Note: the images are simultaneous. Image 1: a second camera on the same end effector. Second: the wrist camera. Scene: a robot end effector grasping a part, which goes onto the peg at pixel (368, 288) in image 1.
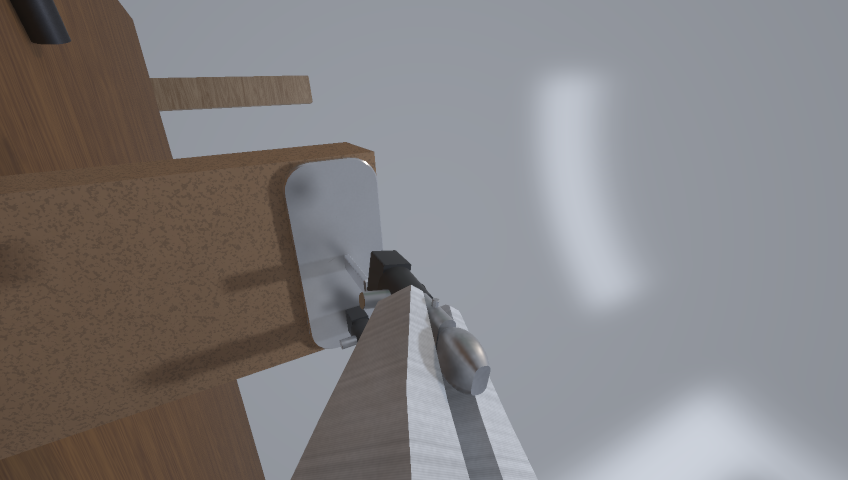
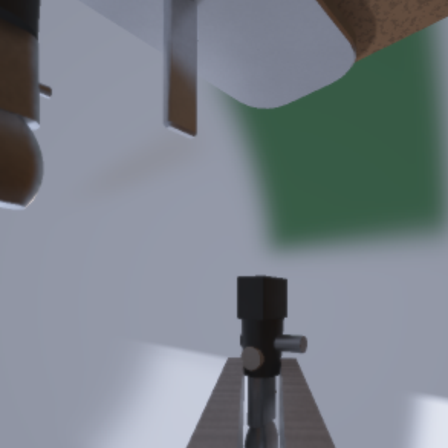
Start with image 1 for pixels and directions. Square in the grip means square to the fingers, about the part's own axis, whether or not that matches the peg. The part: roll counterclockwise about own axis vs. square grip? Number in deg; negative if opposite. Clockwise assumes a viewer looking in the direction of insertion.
+30

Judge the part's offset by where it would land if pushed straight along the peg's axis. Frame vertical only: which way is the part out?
Toward the top

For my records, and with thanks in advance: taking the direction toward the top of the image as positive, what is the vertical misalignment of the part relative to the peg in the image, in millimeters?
+21.4 mm

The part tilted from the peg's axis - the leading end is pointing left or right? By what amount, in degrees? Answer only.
Right, 1°

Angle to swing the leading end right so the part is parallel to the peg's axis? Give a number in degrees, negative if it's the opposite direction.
-1

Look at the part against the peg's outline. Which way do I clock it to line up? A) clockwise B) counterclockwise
B

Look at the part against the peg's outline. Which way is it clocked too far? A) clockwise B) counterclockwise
A
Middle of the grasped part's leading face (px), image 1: [381, 270]
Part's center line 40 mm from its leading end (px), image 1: [455, 352]
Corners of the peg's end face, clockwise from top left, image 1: [365, 282], [368, 281], [370, 294], [367, 295]
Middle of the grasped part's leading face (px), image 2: [263, 277]
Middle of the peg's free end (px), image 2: [180, 132]
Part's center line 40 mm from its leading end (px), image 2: [261, 436]
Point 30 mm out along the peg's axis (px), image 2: [180, 279]
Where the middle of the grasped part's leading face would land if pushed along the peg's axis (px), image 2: [264, 160]
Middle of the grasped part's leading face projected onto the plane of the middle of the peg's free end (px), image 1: [351, 238]

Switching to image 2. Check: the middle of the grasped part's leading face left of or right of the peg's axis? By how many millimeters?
Right, 18.8 mm
